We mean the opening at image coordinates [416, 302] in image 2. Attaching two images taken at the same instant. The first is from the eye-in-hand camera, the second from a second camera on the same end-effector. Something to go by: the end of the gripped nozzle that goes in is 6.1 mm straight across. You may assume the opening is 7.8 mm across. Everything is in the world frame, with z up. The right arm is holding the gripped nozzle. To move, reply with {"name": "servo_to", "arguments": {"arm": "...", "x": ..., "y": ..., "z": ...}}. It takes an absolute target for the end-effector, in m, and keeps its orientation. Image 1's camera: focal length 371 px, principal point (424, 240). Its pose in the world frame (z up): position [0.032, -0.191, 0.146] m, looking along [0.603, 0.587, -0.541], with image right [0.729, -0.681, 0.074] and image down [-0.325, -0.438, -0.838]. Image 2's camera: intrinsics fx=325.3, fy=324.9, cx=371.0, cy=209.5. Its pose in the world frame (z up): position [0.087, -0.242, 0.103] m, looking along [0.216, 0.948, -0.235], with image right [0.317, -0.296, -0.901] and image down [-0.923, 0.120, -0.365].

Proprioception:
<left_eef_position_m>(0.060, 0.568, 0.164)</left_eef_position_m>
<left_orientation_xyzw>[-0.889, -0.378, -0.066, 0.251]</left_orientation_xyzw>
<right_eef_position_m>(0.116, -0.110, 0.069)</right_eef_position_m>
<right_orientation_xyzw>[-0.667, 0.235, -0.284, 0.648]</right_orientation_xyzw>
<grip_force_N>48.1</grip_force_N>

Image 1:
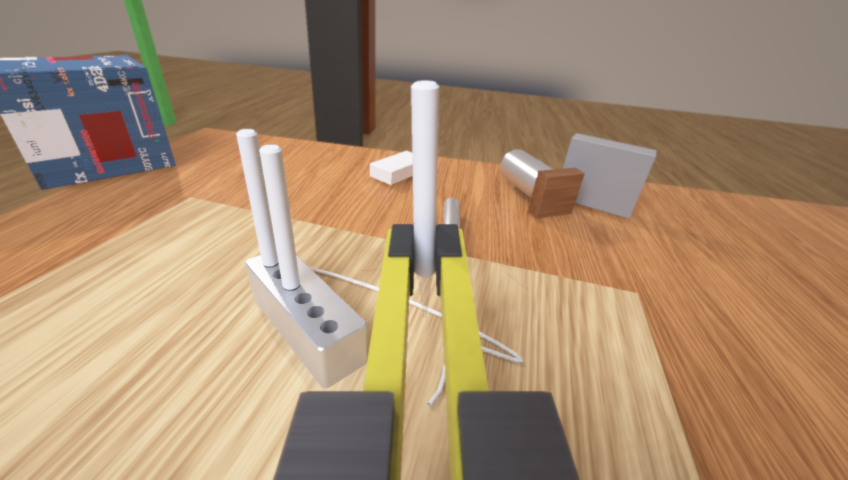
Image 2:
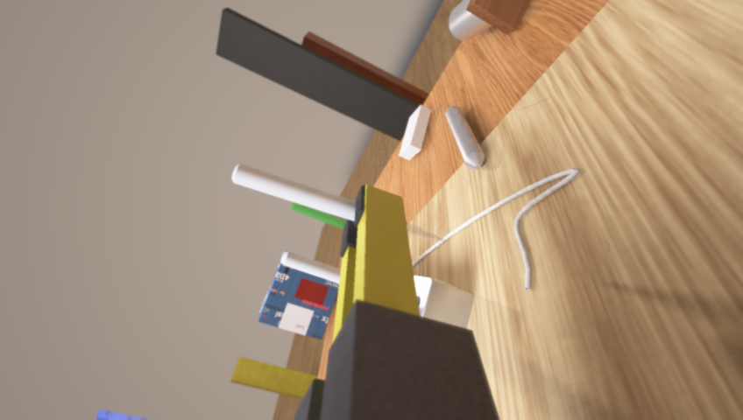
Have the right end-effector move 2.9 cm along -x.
{"name": "servo_to", "arguments": {"arm": "right", "x": 0.087, "y": -0.110, "z": 0.069}}

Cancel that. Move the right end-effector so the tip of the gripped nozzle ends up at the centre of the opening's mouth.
{"name": "servo_to", "arguments": {"arm": "right", "x": 0.086, "y": -0.082, "z": 0.061}}
